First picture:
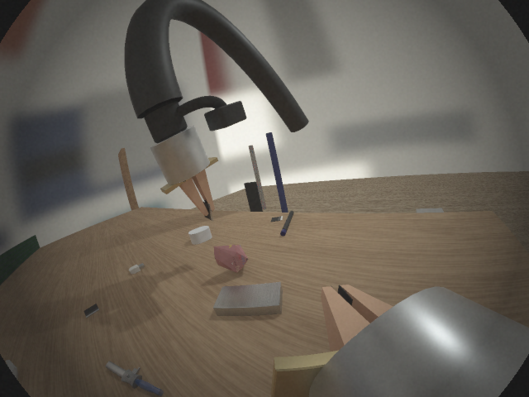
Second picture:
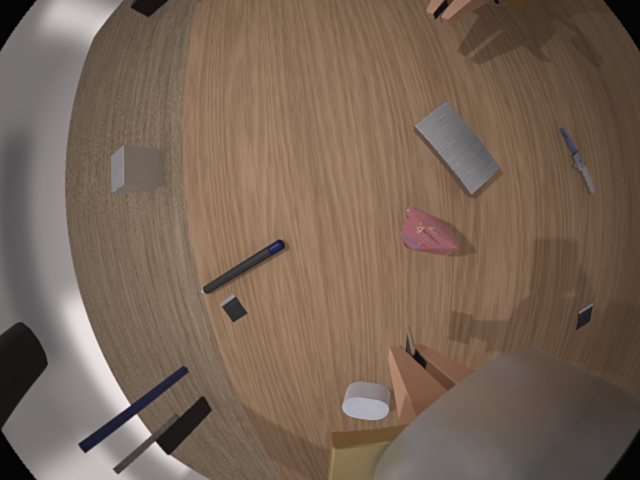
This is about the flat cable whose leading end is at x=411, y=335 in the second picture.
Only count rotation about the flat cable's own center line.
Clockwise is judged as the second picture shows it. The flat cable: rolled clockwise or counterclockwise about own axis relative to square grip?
Clockwise
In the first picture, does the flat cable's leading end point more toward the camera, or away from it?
Toward
